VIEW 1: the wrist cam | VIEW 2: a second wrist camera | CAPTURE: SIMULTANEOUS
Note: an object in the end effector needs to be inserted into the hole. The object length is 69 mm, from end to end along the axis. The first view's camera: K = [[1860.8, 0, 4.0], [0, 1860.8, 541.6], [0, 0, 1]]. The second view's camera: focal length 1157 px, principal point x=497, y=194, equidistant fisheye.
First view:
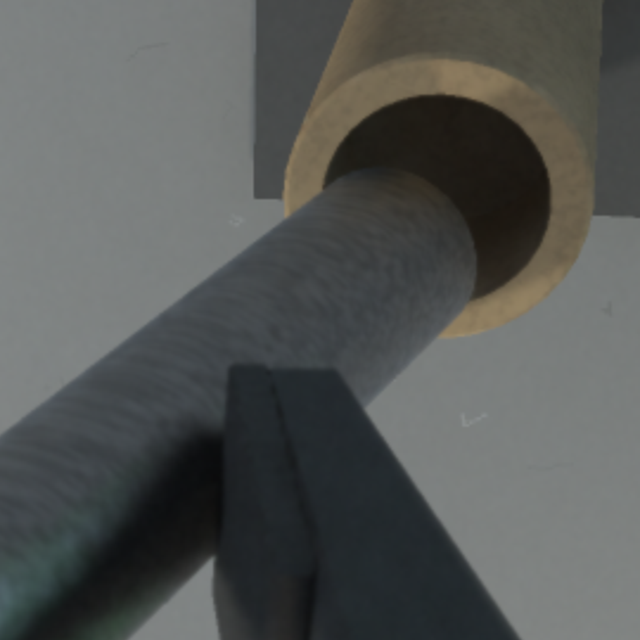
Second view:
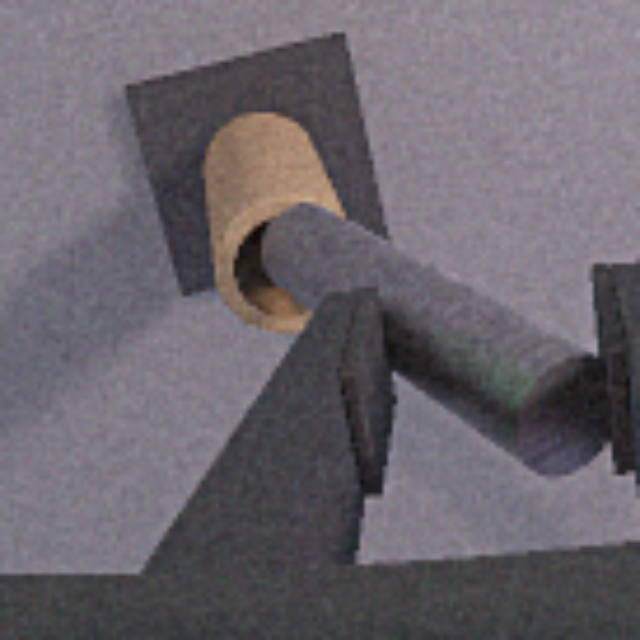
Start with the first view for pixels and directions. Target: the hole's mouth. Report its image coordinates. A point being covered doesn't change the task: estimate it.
x=434, y=203

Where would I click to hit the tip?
x=388, y=256

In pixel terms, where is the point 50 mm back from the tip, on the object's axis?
x=30, y=564

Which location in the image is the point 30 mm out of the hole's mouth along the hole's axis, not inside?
x=393, y=385

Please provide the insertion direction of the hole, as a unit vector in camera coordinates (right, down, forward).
[0.27, -0.53, 0.80]

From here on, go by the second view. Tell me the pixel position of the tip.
x=303, y=247

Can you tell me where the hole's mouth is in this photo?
x=287, y=267

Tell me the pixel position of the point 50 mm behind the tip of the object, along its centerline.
x=477, y=358

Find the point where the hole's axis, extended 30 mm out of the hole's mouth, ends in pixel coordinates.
x=311, y=349

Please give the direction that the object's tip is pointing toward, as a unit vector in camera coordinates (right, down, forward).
[-0.55, -0.23, 0.80]

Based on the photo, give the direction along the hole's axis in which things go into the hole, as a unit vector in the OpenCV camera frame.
[-0.27, -0.31, 0.91]

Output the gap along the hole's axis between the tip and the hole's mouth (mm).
2.3 mm

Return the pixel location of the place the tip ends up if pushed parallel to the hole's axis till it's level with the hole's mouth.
x=301, y=242

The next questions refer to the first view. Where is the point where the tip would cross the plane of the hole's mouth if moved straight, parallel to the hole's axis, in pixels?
x=391, y=244

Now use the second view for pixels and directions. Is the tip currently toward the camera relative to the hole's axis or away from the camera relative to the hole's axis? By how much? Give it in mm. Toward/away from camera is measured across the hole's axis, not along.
Toward, 3.4 mm

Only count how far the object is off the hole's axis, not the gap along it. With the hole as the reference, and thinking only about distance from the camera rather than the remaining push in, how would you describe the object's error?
Closer to the camera than the target

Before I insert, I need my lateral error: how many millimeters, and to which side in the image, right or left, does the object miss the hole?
3.2 mm, right

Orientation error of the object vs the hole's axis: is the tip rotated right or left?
Left

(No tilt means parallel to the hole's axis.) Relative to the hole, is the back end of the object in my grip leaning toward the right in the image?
Yes

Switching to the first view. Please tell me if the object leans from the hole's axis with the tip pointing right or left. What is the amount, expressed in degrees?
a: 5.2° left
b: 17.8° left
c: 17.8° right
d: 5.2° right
c
